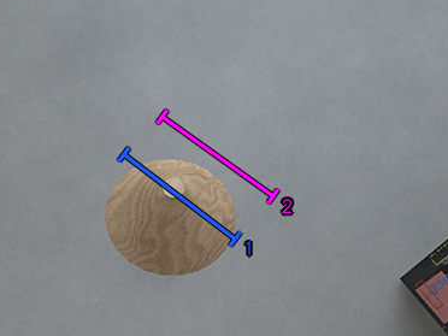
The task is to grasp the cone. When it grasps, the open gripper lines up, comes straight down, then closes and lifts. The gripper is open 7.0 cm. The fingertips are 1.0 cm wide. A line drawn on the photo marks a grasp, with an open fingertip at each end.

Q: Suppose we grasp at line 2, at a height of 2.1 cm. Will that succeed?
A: No.
